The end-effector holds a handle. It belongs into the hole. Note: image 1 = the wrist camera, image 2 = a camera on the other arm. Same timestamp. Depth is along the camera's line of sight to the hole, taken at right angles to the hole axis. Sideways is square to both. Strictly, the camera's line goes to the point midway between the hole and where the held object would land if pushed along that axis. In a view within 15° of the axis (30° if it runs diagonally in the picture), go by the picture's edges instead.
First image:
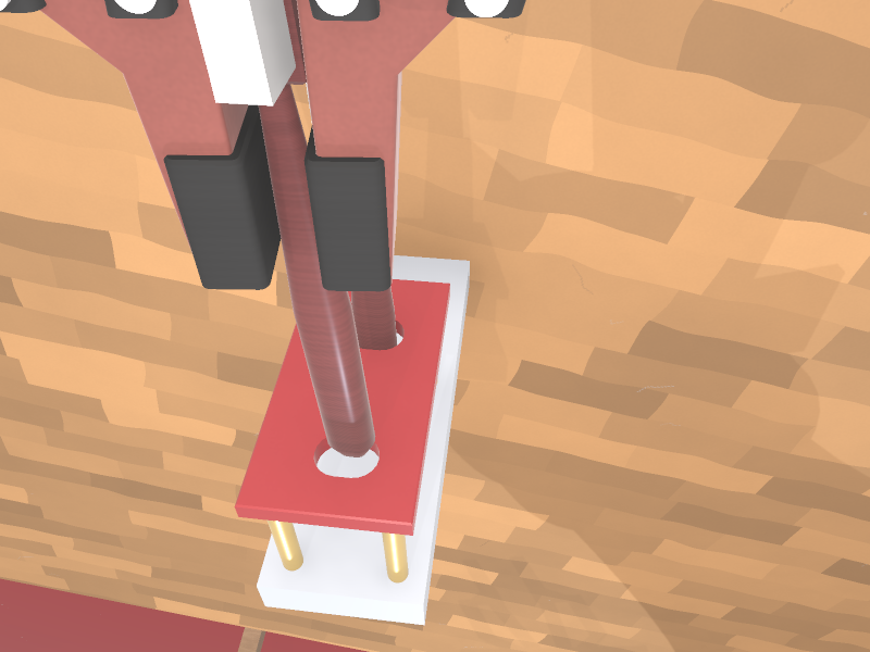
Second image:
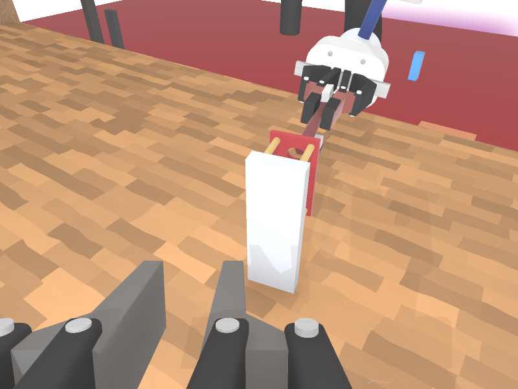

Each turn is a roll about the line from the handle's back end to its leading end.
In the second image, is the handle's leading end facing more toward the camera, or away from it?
toward
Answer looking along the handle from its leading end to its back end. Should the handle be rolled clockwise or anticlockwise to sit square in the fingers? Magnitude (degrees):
clockwise, 9°
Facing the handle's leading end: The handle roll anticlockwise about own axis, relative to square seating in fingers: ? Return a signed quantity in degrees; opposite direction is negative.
9
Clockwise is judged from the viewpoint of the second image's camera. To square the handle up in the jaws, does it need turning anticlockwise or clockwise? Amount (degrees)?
clockwise, 9°
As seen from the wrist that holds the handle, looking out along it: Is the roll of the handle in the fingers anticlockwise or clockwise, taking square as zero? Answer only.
clockwise
